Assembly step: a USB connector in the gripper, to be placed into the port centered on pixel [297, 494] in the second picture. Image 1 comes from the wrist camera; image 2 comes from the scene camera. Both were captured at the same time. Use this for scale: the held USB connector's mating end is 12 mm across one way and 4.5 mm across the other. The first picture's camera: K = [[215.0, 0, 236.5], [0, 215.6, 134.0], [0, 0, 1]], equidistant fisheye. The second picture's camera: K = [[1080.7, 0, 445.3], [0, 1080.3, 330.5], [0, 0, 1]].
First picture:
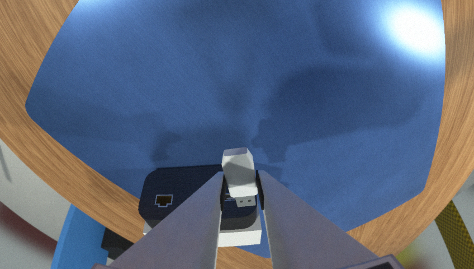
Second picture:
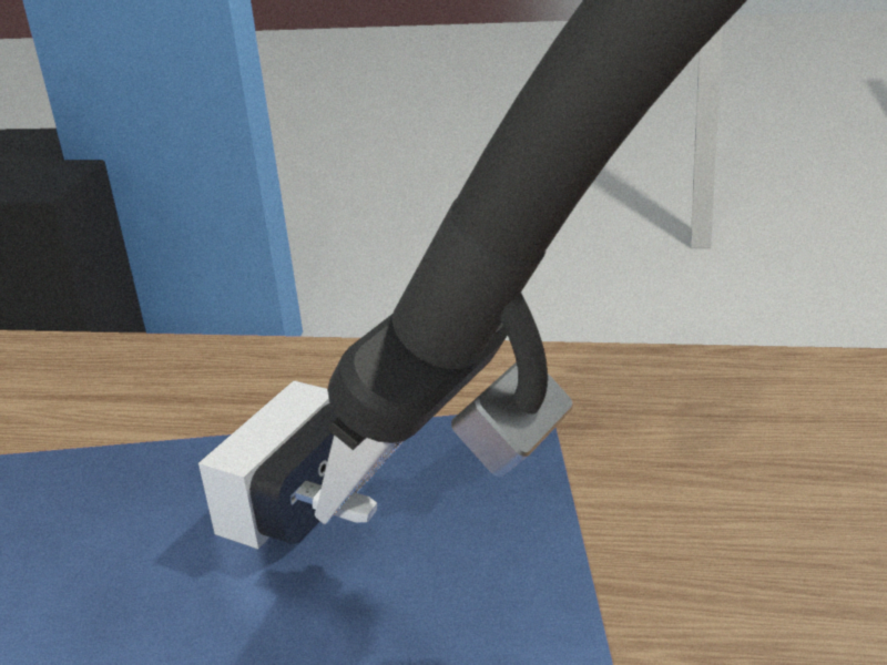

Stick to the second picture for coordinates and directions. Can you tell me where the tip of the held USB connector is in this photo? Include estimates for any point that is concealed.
[300, 489]
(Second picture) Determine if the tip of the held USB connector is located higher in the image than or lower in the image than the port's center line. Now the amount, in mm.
higher, 2.9 mm
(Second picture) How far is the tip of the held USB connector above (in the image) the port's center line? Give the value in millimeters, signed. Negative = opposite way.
+2.9
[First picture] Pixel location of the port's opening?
[233, 196]
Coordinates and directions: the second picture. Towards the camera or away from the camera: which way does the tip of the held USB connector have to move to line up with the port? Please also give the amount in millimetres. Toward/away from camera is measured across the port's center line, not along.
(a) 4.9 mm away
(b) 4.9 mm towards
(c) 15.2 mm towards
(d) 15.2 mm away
d
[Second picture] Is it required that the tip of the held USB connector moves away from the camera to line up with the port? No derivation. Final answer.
yes
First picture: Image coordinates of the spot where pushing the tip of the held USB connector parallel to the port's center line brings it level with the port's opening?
[246, 210]
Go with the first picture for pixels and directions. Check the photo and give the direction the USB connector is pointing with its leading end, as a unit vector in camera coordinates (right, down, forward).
[0.16, 0.82, 0.56]
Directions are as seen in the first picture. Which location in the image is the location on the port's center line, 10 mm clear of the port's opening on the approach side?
[232, 188]
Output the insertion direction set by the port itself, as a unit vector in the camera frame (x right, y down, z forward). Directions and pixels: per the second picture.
[-0.88, -0.18, 0.44]
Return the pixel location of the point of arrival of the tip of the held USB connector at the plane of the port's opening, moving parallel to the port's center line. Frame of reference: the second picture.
[285, 485]
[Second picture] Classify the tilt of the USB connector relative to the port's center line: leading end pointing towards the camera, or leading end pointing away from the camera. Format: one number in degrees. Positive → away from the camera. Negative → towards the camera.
-9
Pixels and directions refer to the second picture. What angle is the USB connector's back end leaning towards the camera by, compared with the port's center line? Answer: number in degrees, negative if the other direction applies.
-9
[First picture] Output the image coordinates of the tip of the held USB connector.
[246, 203]
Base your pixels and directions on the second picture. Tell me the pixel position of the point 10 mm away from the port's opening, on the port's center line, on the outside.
[312, 498]
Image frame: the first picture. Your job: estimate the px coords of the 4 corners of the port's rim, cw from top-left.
[224, 194], [241, 192], [242, 198], [224, 200]
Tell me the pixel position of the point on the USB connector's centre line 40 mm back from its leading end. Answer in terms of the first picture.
[236, 158]
